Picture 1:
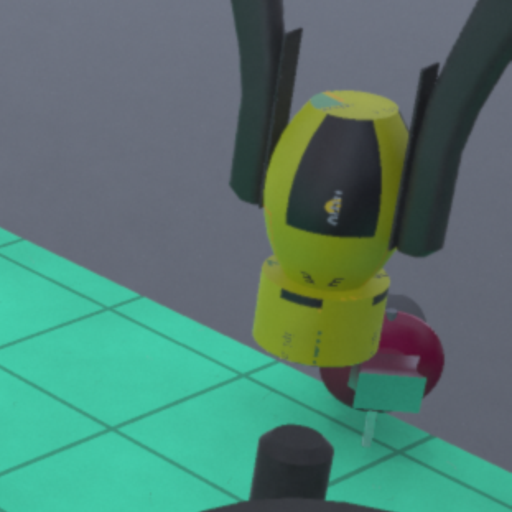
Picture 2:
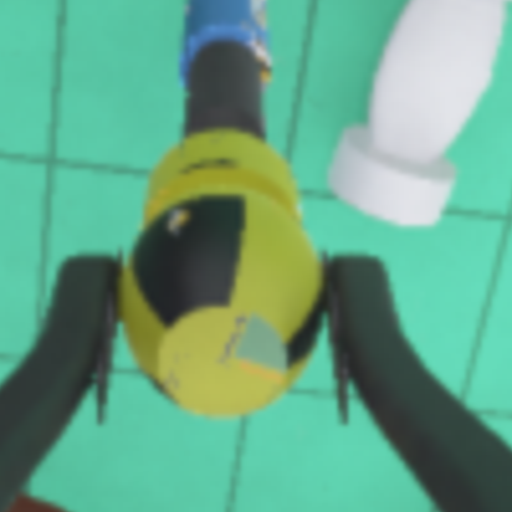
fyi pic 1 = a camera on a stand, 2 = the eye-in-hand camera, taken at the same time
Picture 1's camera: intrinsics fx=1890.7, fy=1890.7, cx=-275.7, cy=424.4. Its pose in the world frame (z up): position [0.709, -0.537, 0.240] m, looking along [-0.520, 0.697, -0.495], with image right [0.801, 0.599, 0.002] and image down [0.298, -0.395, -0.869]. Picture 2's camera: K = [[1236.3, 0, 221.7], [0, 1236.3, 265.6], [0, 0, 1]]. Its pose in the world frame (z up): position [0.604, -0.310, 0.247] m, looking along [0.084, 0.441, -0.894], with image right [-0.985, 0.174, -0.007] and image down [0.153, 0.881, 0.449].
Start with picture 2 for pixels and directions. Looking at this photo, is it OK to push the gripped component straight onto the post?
Yes. It's lined up and straight, so slide it straight on.
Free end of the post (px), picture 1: [297, 436]
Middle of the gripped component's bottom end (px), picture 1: [314, 340]
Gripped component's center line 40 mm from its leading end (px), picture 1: [351, 119]
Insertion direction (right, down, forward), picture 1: [0.00, 0.87, 0.49]
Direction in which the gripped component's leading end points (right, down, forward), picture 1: [0.00, 0.87, 0.49]
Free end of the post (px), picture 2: [223, 151]
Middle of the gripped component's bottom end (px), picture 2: [222, 201]
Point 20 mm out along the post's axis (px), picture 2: [223, 205]
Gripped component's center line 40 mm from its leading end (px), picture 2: [222, 351]
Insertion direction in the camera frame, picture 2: [0.01, -0.45, 0.89]
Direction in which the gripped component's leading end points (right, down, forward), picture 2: [0.00, -0.45, 0.89]
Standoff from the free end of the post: 19.4 mm
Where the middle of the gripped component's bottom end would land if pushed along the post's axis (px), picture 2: [223, 149]
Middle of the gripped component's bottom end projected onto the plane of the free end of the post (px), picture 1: [297, 437]
